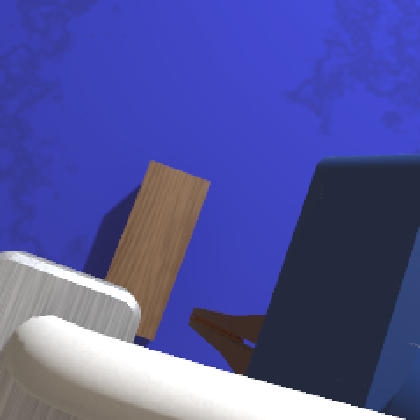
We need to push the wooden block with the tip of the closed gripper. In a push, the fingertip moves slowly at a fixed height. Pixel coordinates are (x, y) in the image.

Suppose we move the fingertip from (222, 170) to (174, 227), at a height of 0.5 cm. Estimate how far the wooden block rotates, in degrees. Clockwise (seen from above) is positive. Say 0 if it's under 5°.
0
